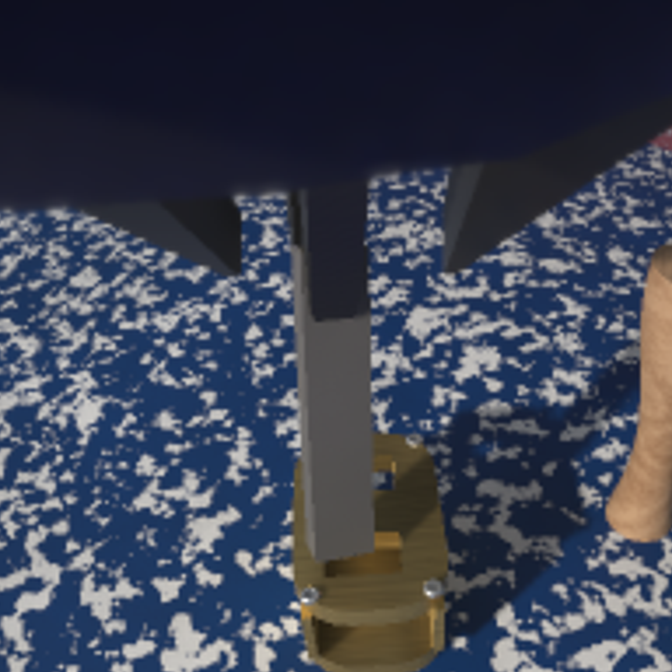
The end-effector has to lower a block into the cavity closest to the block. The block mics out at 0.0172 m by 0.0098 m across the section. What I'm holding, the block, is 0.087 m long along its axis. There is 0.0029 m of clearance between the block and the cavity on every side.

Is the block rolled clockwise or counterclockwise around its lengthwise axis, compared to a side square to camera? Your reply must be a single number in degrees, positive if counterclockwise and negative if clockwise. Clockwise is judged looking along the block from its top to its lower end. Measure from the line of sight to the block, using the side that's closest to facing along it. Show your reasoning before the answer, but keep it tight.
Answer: Across its lower end, its midline runs from (313, 555) to (367, 545)
Square to the camera, that would run from (312, 551) to (368, 549)
So it's rolled about 15° counterclockwise
Final answer: 15

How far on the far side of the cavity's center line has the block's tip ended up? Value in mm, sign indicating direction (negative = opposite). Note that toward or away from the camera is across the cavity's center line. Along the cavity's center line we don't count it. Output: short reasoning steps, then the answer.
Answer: Lower end at (340, 550), cavity at (362, 553)
Gap along the axis ≈ 4.1 mm
Pushed straight in, it lands at (341, 559)
Its miss has a component of 3.4 px closer to the camera
Scale that way ≈ 2.66 px/mm
Offset = 3.4 / 2.66 = 1.3 mm
Final answer: -1.3

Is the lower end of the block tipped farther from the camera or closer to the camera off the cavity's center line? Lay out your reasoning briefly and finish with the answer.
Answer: Lower end at (340, 550)
50 mm back along its center line: (334, 386)
If it were straight, that would be at (326, 419)
The difference has a component of 40.0 px farther from the camera
At about 2.55 px/mm, that's 40.0 / 2.55 = 15.7 mm
Its top leans asin(15.7 / 50) = 18° that way, so its lower end points closer to the camera
Final answer: closer

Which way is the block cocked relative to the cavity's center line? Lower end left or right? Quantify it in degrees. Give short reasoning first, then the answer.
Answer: Lower end at (340, 550)
50 mm back along its center line: (334, 386)
If it were straight, that would be at (326, 419)
The difference has a component of 10.0 px right
At about 3.98 px/mm, that's 10.0 / 3.98 = 2.5 mm
Its top leans asin(2.5 / 50) = 3° that way, so its lower end points left
Final answer: left, 3°

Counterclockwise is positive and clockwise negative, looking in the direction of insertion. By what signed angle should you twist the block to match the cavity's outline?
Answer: -16°

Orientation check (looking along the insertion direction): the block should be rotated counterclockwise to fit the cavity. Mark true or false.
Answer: False

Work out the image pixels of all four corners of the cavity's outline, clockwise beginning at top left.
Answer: (322, 536), (399, 531), (403, 572), (323, 577)

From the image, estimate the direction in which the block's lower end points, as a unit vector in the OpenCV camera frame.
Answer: [0.01, 0.90, 0.43]

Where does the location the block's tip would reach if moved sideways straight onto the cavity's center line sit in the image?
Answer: (361, 544)
